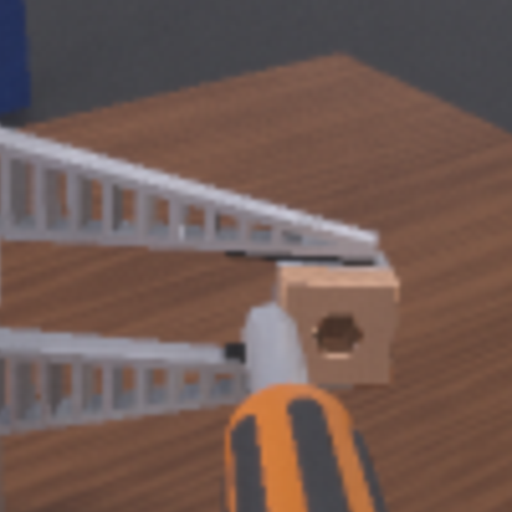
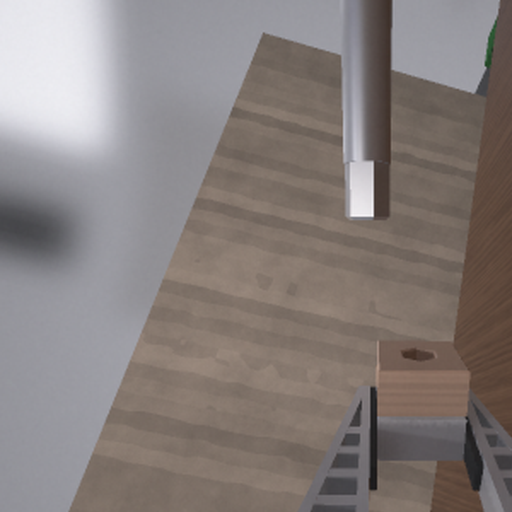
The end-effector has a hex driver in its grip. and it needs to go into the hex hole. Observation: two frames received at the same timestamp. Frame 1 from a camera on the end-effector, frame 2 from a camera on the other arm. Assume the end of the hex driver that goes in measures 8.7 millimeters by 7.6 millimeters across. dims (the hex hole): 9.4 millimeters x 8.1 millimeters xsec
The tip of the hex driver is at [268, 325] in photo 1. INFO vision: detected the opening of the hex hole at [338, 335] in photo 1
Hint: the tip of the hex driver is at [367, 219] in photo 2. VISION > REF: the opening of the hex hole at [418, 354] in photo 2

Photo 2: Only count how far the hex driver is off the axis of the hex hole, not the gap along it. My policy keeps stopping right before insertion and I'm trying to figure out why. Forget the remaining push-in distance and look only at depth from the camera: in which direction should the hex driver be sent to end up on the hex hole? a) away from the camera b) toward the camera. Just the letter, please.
a
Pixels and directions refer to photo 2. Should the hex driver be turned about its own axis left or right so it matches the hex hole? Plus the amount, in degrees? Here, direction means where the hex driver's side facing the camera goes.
Left, 16°
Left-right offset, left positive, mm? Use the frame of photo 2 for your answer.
11.9 mm
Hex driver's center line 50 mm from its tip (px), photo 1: [290, 448]
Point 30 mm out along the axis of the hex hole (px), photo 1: [356, 393]
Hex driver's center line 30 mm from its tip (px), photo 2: [366, 39]
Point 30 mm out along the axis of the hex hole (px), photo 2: [423, 233]
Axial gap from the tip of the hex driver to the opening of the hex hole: 33.1 mm
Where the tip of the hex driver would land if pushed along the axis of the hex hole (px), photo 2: [366, 379]
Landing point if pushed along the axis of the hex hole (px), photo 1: [259, 270]
